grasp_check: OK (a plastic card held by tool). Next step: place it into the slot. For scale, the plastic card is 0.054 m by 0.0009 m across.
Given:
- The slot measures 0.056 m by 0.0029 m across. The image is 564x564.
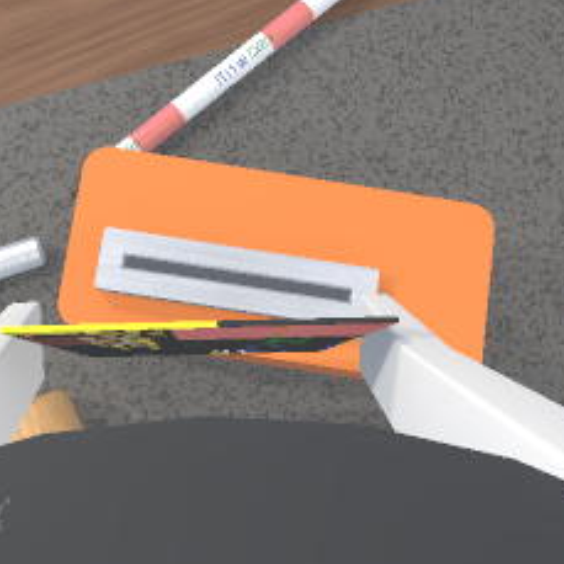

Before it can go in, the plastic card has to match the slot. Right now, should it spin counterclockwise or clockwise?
clockwise

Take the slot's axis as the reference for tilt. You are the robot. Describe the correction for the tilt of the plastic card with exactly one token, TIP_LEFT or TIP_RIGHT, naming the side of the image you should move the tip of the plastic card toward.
TIP_LEFT

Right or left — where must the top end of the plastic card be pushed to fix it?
It must be pushed to the right.

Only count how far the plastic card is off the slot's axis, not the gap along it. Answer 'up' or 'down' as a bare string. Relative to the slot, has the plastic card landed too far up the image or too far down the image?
down

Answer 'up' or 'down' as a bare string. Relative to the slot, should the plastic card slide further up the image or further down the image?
up

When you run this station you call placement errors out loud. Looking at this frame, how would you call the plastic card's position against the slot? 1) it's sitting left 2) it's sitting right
1

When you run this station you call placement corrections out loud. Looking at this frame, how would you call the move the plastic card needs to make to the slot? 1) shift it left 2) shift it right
2

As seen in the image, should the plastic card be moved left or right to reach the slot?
Right
